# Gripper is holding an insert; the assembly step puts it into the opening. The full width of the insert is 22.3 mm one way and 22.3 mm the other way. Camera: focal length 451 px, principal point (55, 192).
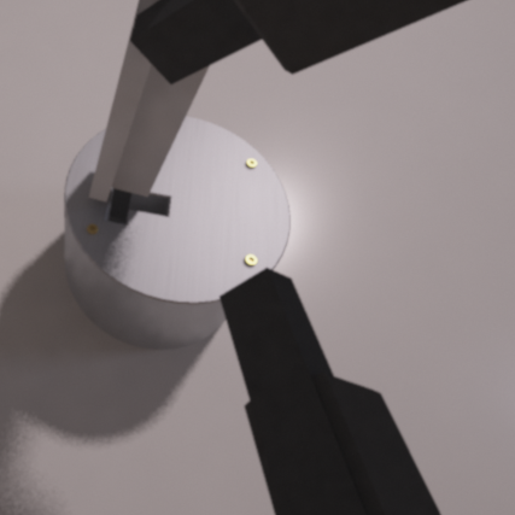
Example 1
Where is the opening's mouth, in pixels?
(139, 200)
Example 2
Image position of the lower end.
(121, 181)
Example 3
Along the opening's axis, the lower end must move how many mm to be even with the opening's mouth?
6.3 mm
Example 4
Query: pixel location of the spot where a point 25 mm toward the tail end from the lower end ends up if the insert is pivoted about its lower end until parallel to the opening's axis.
(129, 141)
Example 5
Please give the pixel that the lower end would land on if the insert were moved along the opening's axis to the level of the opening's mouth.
(120, 190)
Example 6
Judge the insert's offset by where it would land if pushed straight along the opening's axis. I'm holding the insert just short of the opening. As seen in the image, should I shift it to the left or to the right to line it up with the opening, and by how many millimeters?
To the right, 8.5 mm
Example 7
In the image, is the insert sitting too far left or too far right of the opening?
Left
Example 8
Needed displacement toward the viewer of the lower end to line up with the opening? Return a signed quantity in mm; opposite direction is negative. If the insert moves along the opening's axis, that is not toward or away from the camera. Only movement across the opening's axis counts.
3.2
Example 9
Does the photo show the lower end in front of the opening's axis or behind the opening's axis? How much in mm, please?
3.2 mm behind
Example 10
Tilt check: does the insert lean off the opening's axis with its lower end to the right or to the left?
left
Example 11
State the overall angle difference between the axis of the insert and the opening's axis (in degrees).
5.4
